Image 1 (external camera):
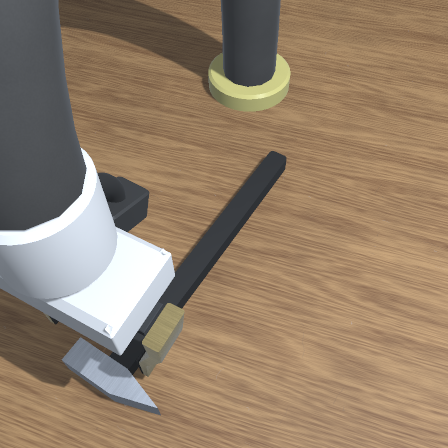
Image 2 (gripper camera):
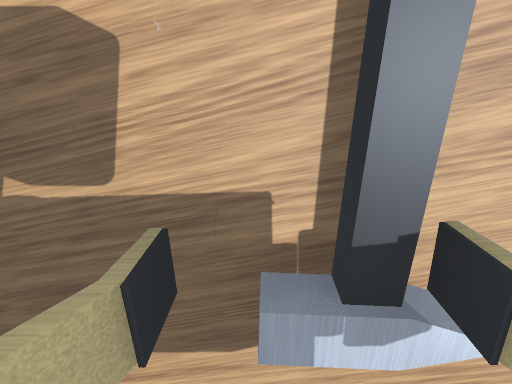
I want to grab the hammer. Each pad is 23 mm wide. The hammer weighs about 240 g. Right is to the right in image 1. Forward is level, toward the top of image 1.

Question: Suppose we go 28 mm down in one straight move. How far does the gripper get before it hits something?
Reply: About 12 mm
